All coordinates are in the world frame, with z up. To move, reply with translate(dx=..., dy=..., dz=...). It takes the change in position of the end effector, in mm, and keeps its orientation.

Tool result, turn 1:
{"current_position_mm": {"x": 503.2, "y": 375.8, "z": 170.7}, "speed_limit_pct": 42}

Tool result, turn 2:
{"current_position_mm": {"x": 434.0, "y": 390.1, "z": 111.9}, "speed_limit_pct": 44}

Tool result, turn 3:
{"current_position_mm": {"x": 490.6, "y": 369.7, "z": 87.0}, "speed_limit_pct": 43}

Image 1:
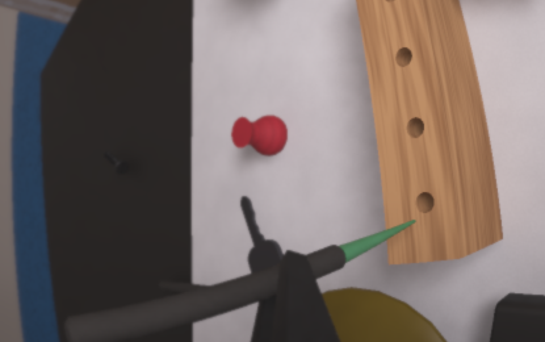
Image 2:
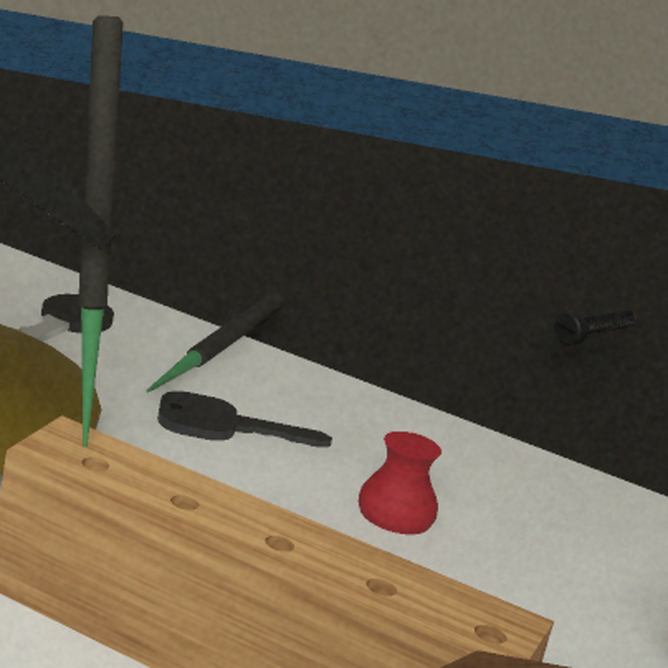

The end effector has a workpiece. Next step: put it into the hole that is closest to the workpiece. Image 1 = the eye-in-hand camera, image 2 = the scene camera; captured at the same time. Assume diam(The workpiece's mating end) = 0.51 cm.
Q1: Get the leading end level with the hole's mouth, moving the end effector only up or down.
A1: translate(dx=0.0, dy=0.0, dz=-1.3)
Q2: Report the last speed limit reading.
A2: 43%
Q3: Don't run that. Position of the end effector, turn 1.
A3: {"x": 503.2, "y": 375.8, "z": 170.7}
